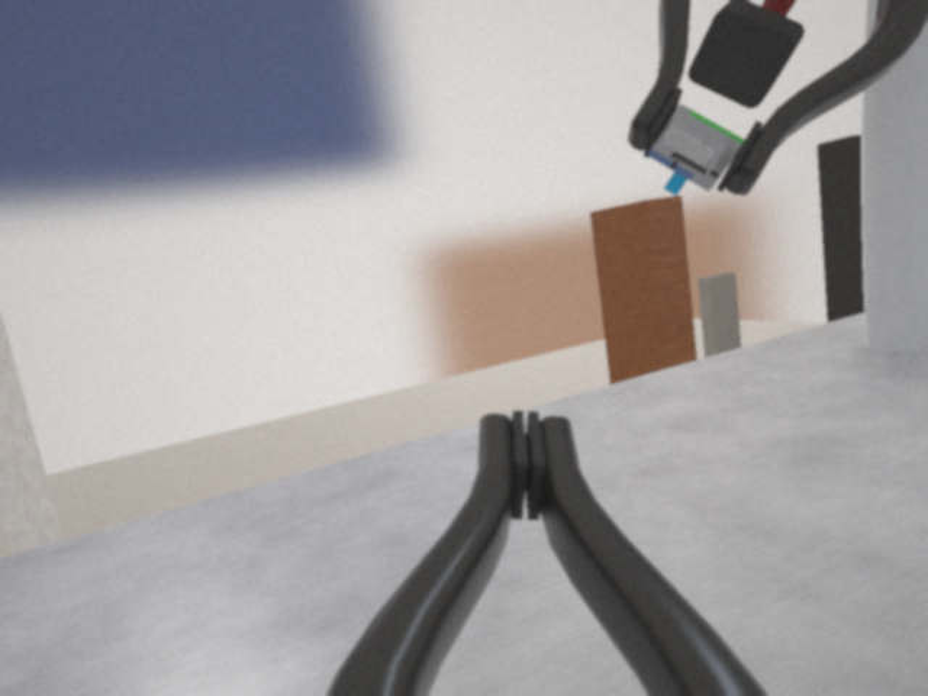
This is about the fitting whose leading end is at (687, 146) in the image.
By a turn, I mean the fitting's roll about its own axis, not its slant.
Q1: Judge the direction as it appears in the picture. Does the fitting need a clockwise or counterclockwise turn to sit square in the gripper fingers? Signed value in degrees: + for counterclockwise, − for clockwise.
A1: 6
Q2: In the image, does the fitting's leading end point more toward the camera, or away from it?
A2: toward
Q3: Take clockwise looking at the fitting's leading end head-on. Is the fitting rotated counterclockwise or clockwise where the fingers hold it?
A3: clockwise
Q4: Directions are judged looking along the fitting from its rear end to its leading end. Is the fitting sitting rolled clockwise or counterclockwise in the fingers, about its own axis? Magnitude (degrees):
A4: counterclockwise, 6°
